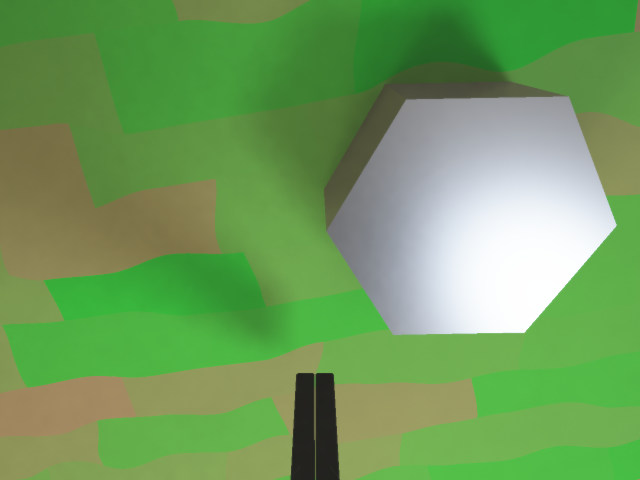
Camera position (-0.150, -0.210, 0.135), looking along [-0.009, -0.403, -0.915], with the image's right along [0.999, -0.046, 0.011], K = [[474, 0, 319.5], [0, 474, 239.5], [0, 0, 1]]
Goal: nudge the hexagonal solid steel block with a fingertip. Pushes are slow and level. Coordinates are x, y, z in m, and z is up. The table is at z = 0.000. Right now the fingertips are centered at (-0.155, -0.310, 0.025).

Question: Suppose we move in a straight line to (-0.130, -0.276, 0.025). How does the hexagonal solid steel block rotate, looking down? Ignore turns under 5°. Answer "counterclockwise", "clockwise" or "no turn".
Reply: no turn

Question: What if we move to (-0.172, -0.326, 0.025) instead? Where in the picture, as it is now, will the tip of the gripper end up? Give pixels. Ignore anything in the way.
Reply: (263, 441)

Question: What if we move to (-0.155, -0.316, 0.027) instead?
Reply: (316, 420)

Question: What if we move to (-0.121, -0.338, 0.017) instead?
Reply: (420, 444)

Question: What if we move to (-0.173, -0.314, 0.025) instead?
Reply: (257, 413)
